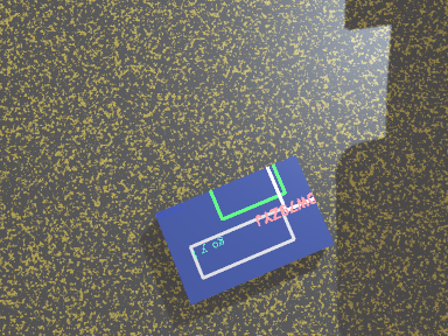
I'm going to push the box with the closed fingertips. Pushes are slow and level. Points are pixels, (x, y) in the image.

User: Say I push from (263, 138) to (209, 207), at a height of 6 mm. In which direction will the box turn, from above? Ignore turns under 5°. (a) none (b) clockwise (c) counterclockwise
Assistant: c
